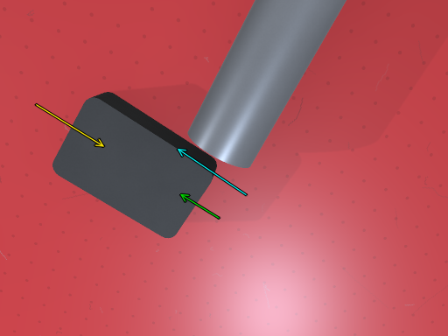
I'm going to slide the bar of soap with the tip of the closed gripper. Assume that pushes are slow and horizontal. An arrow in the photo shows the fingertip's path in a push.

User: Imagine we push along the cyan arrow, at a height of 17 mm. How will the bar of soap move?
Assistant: It slides, and turns counterclockwise by about 20° (seen from above).
